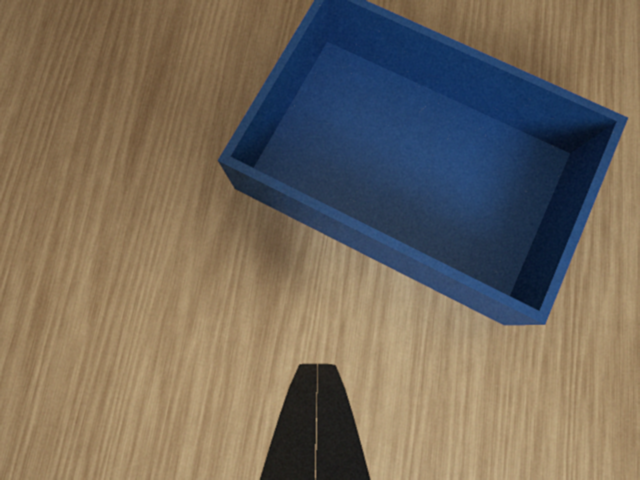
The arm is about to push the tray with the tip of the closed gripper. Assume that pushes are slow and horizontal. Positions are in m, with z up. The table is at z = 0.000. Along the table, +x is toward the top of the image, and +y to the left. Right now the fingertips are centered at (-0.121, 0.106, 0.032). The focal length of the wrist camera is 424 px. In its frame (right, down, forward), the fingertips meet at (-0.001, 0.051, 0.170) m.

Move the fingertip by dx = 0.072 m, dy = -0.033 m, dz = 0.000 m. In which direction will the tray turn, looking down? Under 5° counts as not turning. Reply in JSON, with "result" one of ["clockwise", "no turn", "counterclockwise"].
{"result": "no turn"}

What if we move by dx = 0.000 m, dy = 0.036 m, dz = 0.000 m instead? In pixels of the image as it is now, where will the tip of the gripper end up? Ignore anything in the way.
(228, 367)

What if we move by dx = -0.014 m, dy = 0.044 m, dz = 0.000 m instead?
(204, 406)
